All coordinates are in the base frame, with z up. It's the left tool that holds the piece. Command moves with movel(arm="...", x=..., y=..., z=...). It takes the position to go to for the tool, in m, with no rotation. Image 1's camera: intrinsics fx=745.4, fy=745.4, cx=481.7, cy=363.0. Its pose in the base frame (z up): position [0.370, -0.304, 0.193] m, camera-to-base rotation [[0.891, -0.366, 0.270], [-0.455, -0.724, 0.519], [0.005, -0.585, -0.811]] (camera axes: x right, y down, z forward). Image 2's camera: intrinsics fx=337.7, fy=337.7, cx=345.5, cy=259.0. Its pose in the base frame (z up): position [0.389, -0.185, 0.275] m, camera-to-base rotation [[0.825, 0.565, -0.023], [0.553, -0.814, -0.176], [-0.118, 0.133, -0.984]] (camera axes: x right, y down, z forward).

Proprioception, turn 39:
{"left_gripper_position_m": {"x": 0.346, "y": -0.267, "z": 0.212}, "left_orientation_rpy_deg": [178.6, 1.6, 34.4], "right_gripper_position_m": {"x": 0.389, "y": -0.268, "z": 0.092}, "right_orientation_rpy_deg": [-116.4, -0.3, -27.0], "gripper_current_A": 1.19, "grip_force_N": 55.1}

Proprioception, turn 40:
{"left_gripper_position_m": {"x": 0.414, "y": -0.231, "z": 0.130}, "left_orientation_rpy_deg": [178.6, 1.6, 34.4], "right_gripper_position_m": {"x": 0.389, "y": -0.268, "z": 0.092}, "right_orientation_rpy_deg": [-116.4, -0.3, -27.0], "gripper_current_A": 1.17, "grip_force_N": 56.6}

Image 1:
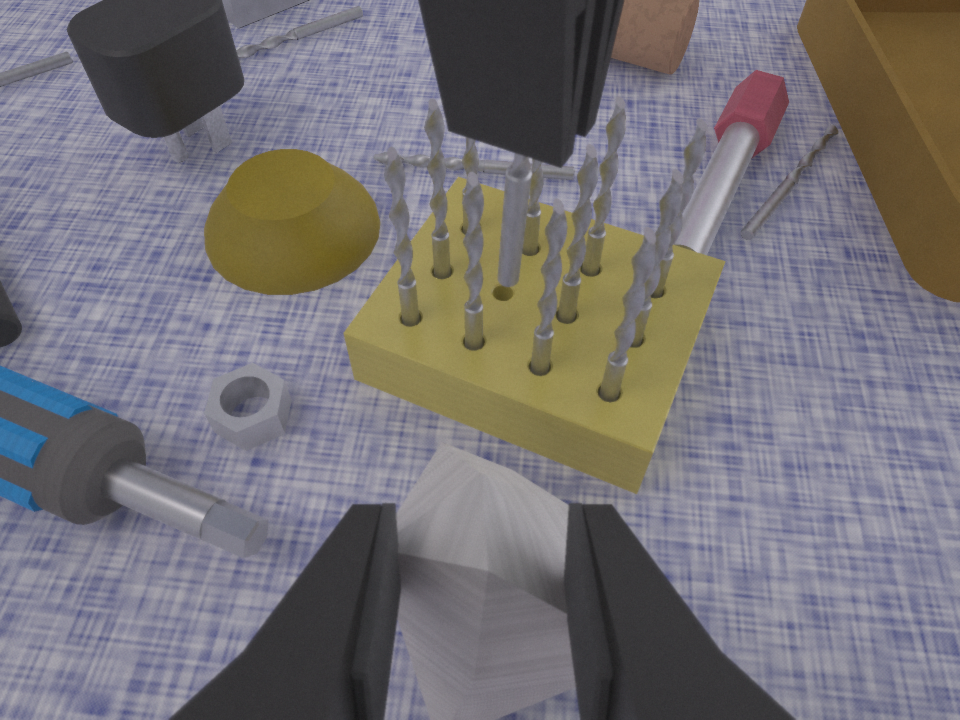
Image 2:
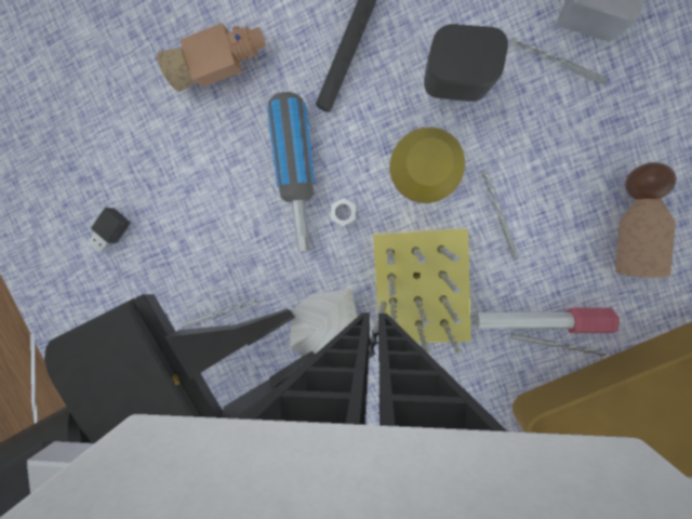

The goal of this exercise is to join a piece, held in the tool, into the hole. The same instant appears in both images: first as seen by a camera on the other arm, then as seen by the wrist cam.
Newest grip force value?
56.6 N
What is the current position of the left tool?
{"x": 0.414, "y": -0.231, "z": 0.130}
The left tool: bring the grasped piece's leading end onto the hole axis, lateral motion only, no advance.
movel(arm="left", x=0.425, y=-0.211, z=0.130)
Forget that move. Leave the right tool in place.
movel(arm="right", x=0.389, y=-0.268, z=0.092)
